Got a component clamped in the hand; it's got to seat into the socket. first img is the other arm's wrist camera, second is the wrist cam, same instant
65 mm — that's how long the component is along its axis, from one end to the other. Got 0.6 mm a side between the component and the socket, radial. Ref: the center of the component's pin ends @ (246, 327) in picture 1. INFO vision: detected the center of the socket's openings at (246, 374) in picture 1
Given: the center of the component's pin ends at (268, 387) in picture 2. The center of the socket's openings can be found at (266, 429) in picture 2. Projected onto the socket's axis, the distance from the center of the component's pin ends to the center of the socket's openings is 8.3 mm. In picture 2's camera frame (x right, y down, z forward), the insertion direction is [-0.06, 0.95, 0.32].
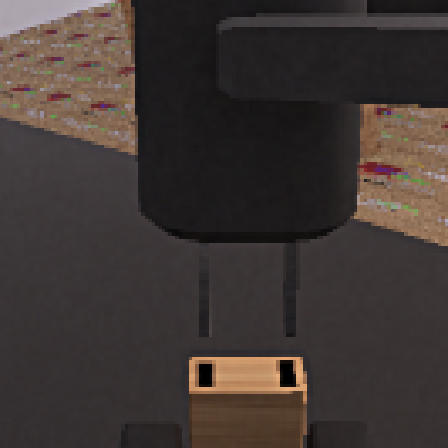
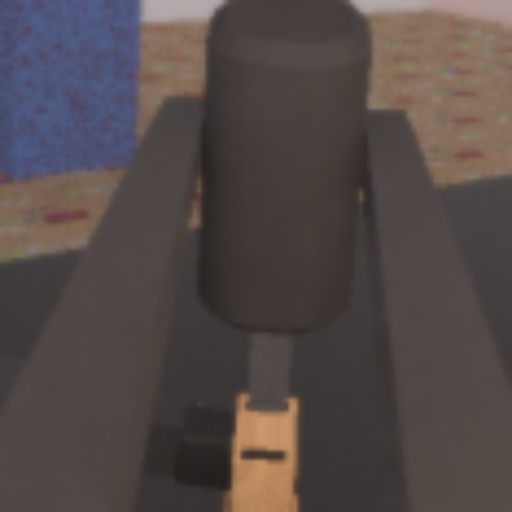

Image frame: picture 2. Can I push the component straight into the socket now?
Yes. It's lined up and straight, so push it straight in.
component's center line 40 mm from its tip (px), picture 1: (249, 67)
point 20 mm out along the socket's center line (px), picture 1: (247, 258)
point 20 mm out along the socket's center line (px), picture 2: (272, 325)
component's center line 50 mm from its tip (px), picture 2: (285, 105)
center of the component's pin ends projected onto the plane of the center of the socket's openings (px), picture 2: (266, 429)
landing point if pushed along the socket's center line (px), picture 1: (246, 374)
